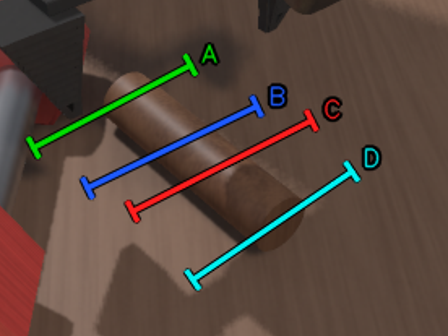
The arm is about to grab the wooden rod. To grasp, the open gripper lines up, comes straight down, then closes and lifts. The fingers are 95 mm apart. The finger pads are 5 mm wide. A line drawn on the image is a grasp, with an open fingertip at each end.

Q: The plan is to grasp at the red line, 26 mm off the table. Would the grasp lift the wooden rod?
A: No
